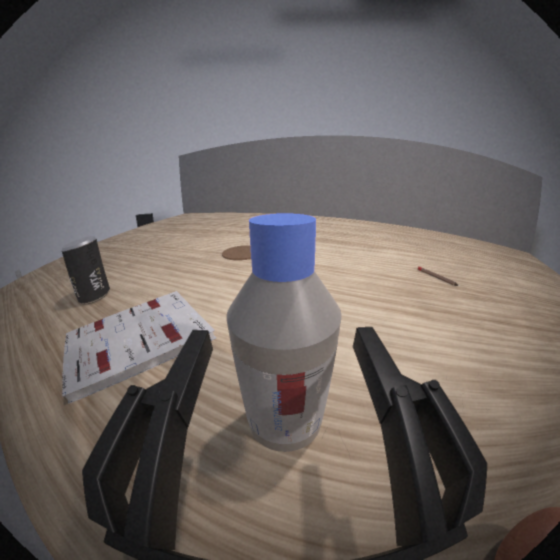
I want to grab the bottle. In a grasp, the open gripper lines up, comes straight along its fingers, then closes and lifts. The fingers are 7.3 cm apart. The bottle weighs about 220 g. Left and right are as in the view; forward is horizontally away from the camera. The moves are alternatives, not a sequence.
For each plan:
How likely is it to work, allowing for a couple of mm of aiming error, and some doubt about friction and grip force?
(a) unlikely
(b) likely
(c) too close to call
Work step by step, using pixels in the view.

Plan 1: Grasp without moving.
Open fingertips: [211, 340] and [354, 337]
Their height above the table: 9.2 cm
Way in: clear.
The fingers overlap it by 2.0 cm from their tips.
Width at the pads: 5.3 cm
Once gripped, the pads press on it about 15° from head-on.
Weight: about 220 g
Center of mass: [284, 369]
The pads can hold that.
Answer: b

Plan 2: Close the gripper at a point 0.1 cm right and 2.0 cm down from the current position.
Open fingertips: [219, 367] and [349, 364]
Their height above the table: 7.2 cm
Way in: clear.
The fingers overlap it by 2.0 cm from their tips.
Width at the pads: 5.3 cm
Once gripped, the pads press on it about 15° from head-on.
Weight: about 220 g
Center of mass: [284, 369]
The pads can hold that.
Answer: b

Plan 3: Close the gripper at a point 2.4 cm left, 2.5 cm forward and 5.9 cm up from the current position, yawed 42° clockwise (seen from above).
Open fingertips: [196, 209] and [287, 218]
Their height above the table: 15.1 cm
Way in: a finger hits the bottle at [274, 225].
Answer: a
